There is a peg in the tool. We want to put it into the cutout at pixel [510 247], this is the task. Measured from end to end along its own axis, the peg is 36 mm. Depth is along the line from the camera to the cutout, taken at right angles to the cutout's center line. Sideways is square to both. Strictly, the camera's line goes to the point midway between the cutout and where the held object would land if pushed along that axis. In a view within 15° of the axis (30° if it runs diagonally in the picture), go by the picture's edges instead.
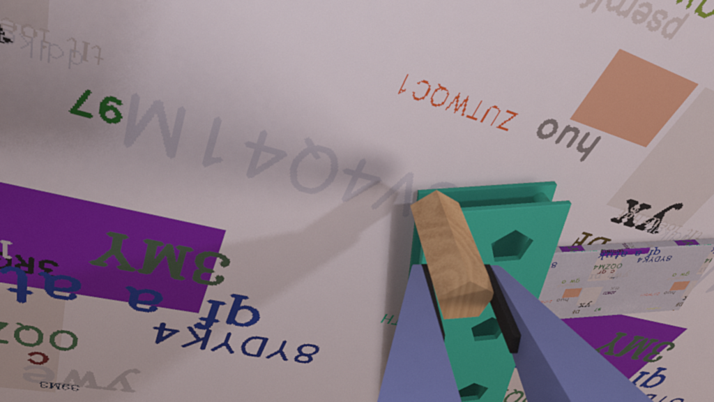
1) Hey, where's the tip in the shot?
[433, 210]

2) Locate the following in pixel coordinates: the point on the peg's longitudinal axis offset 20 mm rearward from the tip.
[449, 256]

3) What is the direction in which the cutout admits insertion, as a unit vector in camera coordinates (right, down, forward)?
[-0.13, -0.60, 0.79]

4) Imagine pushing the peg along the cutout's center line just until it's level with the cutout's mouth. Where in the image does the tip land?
[428, 196]

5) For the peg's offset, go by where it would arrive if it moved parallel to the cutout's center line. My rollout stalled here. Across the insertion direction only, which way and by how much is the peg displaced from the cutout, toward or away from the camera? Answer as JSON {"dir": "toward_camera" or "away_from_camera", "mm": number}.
{"dir": "toward_camera", "mm": 38}

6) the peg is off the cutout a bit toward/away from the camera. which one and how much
toward, 38 mm

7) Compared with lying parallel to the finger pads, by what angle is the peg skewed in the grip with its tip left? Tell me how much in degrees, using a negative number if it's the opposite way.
6

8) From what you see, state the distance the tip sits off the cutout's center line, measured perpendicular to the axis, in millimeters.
42
